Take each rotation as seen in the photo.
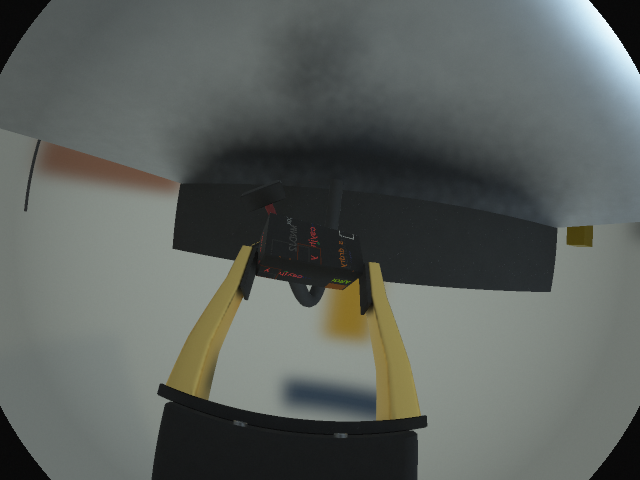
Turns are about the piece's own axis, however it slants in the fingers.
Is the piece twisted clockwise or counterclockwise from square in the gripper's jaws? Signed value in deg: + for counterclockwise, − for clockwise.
-18.5
